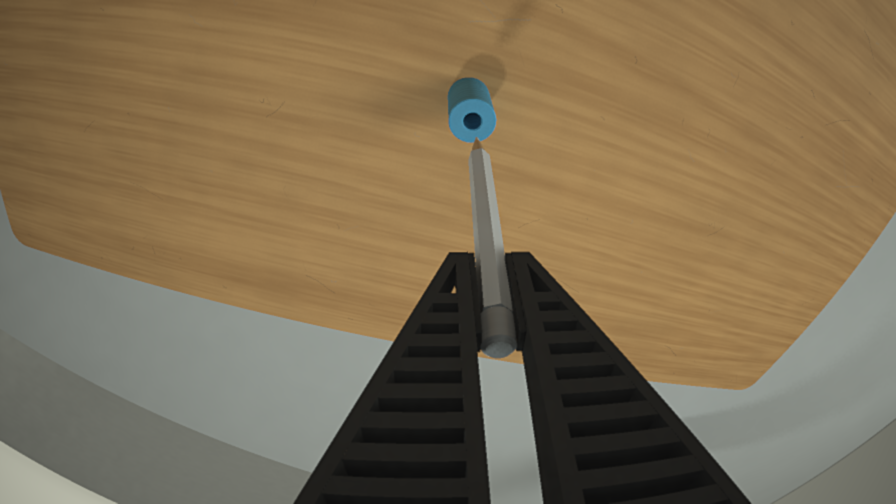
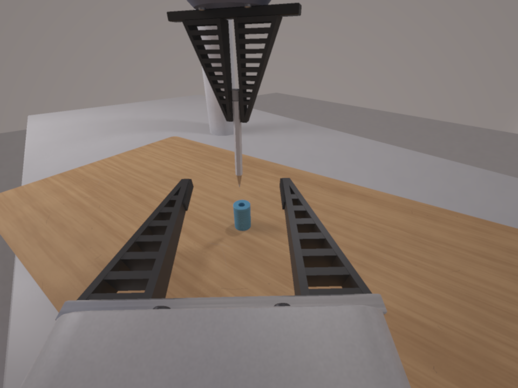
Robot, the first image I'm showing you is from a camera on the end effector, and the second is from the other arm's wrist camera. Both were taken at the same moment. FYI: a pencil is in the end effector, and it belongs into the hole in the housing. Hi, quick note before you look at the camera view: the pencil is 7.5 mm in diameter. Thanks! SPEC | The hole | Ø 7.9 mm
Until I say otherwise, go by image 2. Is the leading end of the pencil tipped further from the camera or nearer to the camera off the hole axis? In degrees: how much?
nearer, 1°

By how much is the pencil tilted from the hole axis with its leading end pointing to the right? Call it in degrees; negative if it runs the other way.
-1

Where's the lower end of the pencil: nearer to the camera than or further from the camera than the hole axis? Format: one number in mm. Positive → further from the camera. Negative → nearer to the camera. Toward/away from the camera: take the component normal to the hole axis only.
-3.6

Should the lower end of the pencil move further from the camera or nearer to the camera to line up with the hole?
further
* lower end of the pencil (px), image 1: [476, 137]
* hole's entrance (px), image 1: [472, 121]
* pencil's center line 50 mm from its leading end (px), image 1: [485, 214]
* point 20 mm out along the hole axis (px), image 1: [475, 140]
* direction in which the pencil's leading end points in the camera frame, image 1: [0.00, -0.63, 0.77]
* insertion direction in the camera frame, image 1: [-0.01, -0.61, 0.79]
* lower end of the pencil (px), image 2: [239, 187]
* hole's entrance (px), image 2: [241, 204]
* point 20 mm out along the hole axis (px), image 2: [240, 189]
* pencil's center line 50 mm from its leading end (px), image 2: [237, 142]
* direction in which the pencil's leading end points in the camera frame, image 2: [-0.02, 0.85, 0.53]
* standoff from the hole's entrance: 25.8 mm
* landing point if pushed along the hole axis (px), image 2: [240, 206]
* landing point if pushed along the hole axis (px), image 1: [472, 113]
